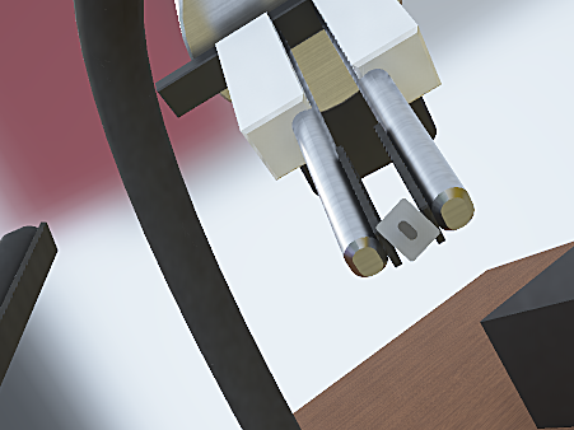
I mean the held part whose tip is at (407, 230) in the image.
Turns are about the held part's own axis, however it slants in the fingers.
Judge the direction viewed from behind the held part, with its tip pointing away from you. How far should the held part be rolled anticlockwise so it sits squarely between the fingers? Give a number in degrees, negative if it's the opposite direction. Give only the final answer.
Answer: +18

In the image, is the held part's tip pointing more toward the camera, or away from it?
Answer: Toward
